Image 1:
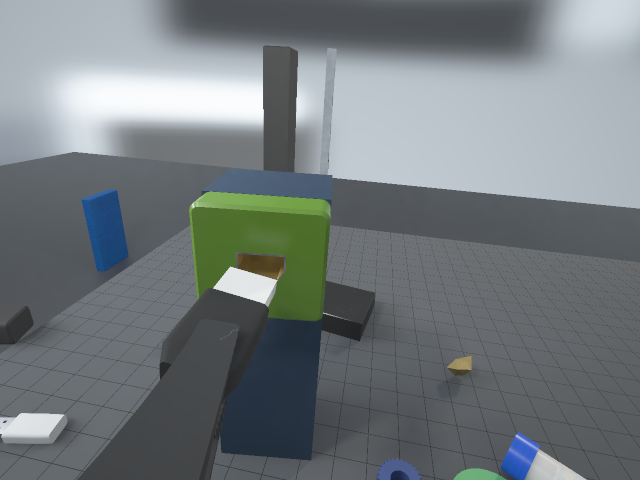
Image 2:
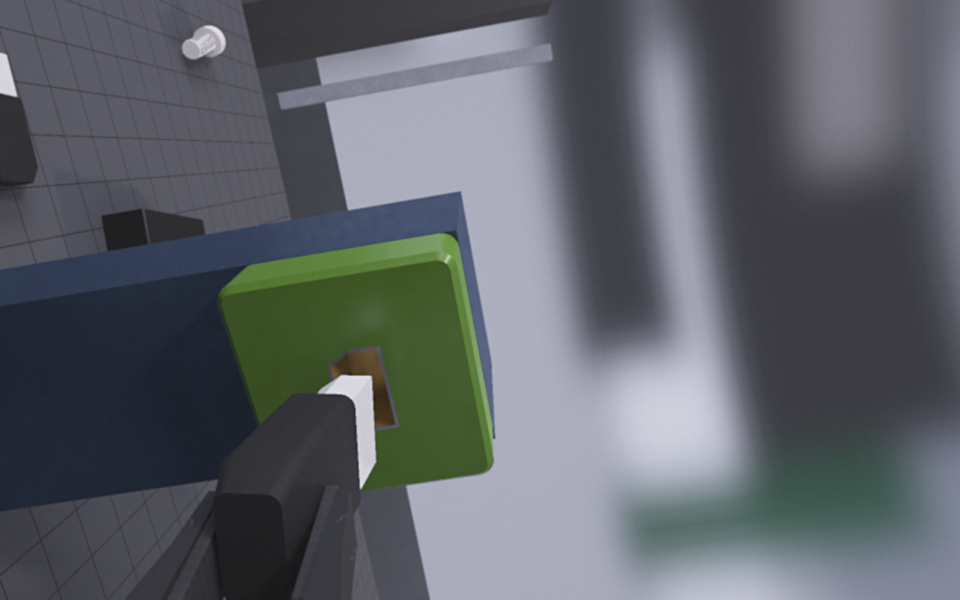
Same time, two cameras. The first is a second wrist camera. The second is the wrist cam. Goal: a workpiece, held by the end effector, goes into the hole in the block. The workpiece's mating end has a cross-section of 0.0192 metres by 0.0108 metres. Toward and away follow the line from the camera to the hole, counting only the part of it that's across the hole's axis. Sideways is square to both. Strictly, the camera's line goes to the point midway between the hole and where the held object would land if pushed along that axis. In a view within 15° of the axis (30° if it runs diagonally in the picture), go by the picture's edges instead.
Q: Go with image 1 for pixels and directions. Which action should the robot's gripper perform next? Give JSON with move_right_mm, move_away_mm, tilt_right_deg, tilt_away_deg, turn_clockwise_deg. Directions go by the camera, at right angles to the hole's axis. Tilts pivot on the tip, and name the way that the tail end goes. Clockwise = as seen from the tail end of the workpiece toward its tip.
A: {"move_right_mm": 0.5, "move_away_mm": -0.7, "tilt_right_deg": 6, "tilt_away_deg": -7, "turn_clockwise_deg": -9}
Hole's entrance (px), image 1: (260,267)
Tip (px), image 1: (252,284)
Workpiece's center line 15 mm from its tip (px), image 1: (237,307)
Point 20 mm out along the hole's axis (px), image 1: (250,292)
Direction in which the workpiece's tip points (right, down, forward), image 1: [0.20, -0.45, 0.87]
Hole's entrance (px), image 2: (362,391)
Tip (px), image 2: (349,418)
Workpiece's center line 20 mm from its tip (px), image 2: (317,461)
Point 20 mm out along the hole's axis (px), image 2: (346,438)
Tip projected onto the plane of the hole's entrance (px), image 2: (359,388)
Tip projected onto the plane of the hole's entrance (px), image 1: (259,268)
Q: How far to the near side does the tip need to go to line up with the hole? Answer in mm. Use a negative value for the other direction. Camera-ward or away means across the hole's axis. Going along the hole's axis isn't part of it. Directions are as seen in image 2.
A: -0.4
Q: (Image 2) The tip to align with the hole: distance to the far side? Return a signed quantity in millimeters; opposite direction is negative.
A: +0.4
